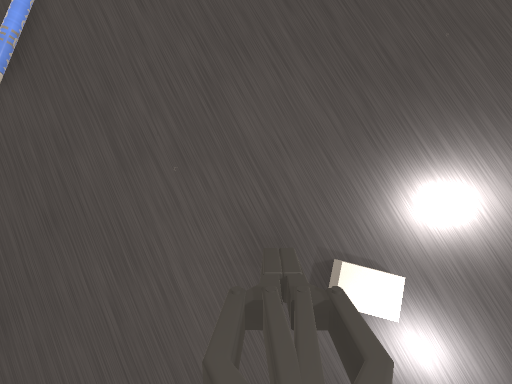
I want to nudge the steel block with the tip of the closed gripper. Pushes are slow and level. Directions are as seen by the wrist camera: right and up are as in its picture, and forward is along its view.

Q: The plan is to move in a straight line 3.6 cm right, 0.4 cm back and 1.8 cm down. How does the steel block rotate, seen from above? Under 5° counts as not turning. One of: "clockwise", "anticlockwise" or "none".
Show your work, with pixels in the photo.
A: The push goes from (278, 260) to (337, 290).
In the photo, it goes mostly right.
The center of mass is at (364, 288).
The push's line passes below the center of mass.
Pushing right, below the center of mass, turns it counterclockwise.
Answer: anticlockwise

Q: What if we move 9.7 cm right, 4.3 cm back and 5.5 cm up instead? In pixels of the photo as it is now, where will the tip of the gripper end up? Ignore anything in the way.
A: (493, 168)
